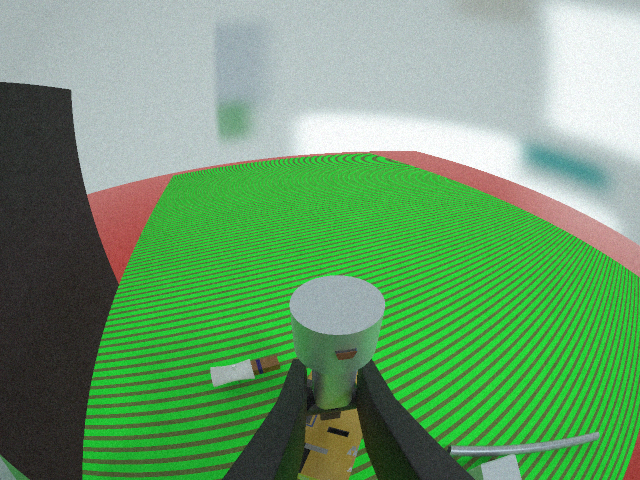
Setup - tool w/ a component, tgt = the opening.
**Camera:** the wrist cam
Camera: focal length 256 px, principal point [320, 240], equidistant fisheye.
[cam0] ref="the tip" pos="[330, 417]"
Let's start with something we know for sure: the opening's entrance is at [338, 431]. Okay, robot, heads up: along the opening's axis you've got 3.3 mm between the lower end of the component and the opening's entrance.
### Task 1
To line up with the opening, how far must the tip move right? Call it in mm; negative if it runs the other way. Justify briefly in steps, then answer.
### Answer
Tip at [330, 417], opening at [338, 431]
Gap along the axis ≈ 3.3 mm
Pushed straight in, it lands at [329, 420]
Its miss has a component of 9.9 px left
Scale that way ≈ 2.01 px/mm
Offset = 9.9 / 2.01 = 4.9 mm
Final answer: 4.9

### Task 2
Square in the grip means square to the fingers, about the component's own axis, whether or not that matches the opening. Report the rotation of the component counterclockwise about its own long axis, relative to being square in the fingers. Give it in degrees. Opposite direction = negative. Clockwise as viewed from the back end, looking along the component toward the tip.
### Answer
8

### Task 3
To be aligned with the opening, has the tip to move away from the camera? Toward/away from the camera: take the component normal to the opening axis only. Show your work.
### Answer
Tip at [330, 417], opening at [338, 431]
Gap along the axis ≈ 3.3 mm
Pushed straight in, it lands at [329, 420]
Its miss has a component of 11.1 px away from the camera
Scale that way ≈ 1.74 px/mm
Offset = 11.1 / 1.74 = 6.4 mm
Final answer: no

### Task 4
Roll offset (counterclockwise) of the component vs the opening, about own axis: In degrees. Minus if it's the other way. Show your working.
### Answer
Across its tip, its midline runs from [320, 418] to [339, 416]
Matched to the opening, that would run from [321, 415] to [338, 420]
So it's rolled about 27° counterclockwise
Final answer: 27

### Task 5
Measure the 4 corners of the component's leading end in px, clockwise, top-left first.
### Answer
[320, 417], [338, 414], [339, 418], [321, 420]

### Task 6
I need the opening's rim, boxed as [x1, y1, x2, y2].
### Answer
[327, 427, 348, 436]

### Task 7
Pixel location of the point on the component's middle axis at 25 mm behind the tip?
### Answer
[331, 396]

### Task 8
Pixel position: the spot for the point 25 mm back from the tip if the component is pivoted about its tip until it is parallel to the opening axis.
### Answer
[331, 396]

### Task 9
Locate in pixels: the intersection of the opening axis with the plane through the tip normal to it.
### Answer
[338, 429]
